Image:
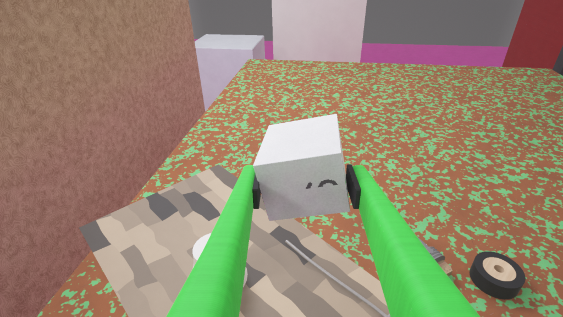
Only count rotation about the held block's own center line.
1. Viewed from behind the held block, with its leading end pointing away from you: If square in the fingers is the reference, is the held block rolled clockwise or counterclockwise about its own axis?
Counterclockwise
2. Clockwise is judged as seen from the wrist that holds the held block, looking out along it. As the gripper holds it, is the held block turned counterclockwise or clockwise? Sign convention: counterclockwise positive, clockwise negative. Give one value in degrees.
12
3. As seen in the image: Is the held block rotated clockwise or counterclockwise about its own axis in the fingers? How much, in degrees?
Counterclockwise, 12°
